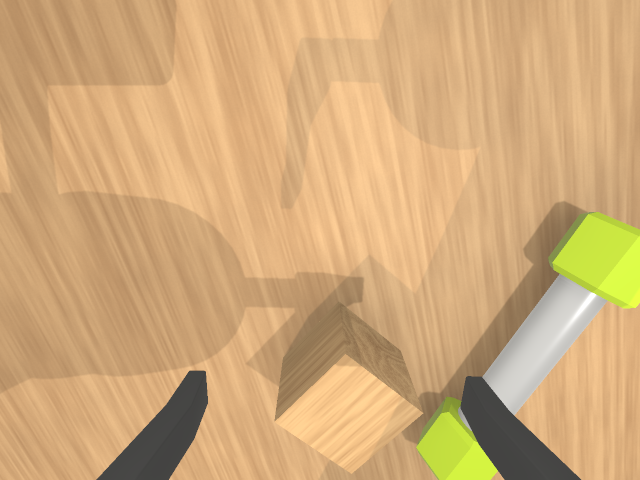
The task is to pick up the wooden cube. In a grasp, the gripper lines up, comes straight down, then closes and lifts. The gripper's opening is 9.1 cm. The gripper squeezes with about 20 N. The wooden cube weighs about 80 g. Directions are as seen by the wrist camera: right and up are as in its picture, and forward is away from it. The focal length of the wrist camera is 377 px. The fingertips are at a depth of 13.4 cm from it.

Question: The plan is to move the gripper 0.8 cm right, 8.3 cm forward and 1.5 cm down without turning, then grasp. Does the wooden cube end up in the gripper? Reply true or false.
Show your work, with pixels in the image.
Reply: Open fingertips: (264, 356) and (422, 360)
Their height above the table: 1.3 cm
Way in: clear.
The fingers overlap it by 3.8 cm from their tips.
Width at the pads: 6.8 cm
Once gripped, the pads press on it about 15° from head-on.
Weight: about 80 g
Center of mass: (344, 382), 0.7 cm horizontally from the middle of where it's gripped
The pads can hold that.
Answer: true

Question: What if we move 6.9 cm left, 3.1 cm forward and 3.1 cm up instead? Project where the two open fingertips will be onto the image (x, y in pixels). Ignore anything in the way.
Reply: (69, 287) and (279, 292)

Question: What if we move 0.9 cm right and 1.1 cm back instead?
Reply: (224, 400) and (502, 405)

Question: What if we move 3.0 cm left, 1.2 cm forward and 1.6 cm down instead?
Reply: (138, 416) and (373, 421)

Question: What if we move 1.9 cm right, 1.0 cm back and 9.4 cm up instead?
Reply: (256, 112) and (530, 122)

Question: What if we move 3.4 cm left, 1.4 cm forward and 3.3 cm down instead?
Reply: (129, 458) and (362, 462)

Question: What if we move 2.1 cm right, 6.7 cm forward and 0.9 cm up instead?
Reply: (285, 320) and (454, 324)

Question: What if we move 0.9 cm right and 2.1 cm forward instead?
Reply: (244, 367) and (465, 372)
